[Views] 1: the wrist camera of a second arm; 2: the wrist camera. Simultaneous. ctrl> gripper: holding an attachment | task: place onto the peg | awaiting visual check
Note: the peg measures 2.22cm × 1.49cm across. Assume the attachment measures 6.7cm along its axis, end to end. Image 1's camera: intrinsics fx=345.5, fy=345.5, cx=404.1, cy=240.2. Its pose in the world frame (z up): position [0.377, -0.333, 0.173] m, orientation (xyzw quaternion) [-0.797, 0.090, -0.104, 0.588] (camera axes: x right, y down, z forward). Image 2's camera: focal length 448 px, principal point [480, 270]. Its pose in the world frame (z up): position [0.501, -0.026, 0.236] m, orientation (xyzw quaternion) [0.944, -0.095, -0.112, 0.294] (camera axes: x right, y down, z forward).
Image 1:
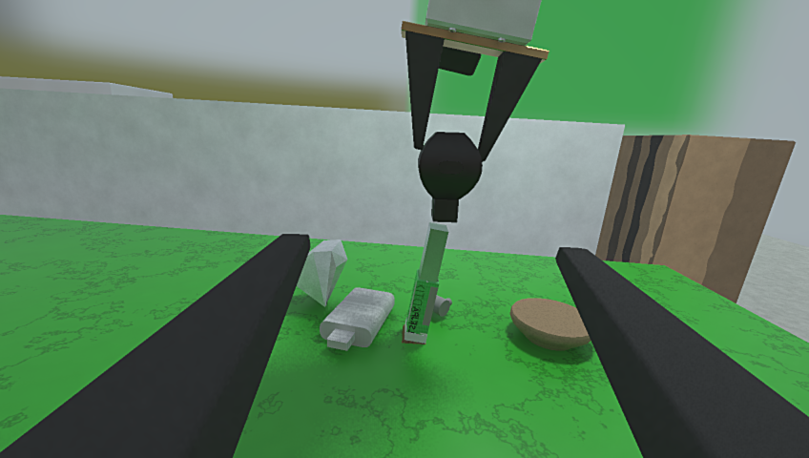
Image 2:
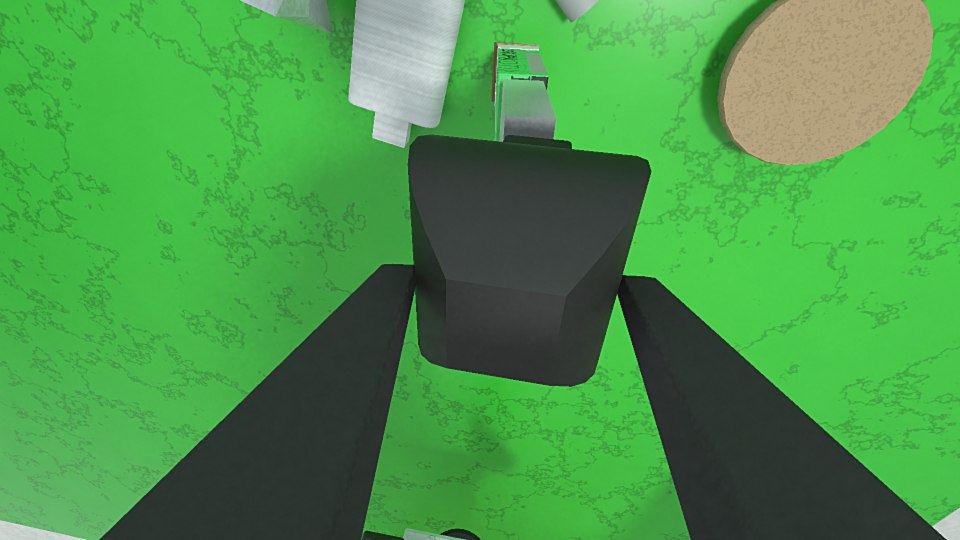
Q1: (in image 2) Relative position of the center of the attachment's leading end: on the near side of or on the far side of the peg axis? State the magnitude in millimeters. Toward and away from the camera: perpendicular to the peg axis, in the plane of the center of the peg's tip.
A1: Far side, 5.2 mm
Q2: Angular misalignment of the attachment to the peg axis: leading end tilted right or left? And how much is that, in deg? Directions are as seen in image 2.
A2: Right, 8°
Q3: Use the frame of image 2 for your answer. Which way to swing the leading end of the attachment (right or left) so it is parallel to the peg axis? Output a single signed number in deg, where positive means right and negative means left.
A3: -8
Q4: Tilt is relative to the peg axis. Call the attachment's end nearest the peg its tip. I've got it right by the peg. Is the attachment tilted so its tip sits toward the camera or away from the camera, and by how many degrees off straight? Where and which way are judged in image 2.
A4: Tip away from the camera, 2°
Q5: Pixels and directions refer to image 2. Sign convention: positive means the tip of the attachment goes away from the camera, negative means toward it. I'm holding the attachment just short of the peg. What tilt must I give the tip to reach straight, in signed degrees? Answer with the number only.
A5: -2
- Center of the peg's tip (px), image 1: [438, 226]
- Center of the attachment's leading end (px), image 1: [443, 218]
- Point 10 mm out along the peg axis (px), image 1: [441, 215]
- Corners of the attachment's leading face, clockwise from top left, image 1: [431, 214], [453, 215], [457, 222], [432, 222]
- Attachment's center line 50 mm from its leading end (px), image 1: [447, 155]
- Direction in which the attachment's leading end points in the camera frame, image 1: [-0.03, 0.96, 0.28]
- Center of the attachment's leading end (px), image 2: [533, 181]
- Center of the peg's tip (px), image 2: [526, 153]
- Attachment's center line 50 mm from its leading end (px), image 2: [512, 280]
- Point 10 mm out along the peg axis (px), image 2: [528, 167]
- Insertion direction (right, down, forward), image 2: [0.03, -0.59, 0.81]
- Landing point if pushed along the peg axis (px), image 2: [531, 169]
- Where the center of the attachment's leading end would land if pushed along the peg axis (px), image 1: [441, 228]
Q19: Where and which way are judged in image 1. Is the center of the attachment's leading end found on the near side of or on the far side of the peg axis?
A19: Near side
